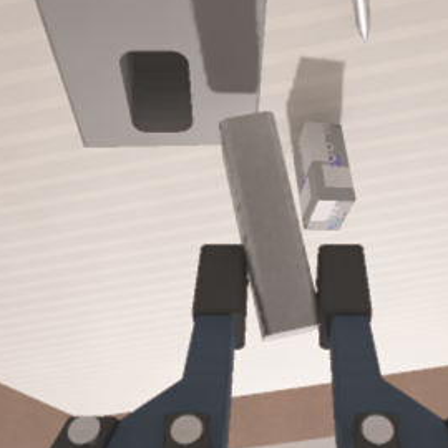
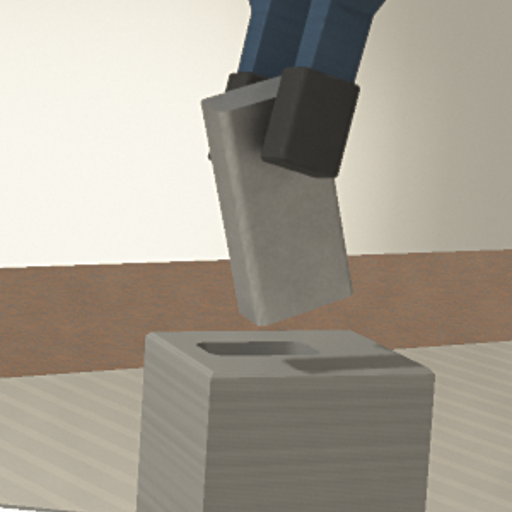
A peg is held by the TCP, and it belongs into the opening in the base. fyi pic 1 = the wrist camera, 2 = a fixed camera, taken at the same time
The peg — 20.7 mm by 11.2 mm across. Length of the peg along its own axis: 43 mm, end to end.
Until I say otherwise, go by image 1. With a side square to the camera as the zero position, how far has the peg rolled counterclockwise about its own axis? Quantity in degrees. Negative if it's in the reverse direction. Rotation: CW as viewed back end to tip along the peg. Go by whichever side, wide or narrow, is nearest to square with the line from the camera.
-5
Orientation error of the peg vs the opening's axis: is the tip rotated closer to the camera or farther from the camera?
closer
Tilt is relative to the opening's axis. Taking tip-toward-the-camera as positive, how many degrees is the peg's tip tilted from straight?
17 degrees
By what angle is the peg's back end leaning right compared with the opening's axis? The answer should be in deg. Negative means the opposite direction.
8
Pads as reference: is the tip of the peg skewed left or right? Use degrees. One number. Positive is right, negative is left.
-13
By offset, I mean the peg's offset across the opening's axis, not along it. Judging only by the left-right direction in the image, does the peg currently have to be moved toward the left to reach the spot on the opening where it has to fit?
Yes
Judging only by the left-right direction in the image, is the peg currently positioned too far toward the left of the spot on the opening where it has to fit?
No
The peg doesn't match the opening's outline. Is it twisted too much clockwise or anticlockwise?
anticlockwise
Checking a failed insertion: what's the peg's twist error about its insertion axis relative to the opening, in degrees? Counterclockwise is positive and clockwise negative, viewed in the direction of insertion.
4°
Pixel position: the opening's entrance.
[158, 95]
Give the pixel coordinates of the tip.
[246, 137]
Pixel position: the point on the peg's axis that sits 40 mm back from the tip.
[287, 321]
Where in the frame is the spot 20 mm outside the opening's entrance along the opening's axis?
[159, 168]
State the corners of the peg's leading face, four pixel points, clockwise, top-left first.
[218, 119], [274, 109], [270, 151], [222, 160]
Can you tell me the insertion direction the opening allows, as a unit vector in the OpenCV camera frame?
[-0.11, -0.89, 0.45]
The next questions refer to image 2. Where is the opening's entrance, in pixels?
[258, 348]
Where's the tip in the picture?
[296, 302]
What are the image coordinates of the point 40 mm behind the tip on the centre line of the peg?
[262, 105]
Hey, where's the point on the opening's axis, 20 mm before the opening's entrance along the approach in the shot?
[264, 250]
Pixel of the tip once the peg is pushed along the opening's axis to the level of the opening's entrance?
[292, 366]
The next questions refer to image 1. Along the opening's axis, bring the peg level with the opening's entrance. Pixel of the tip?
[242, 93]
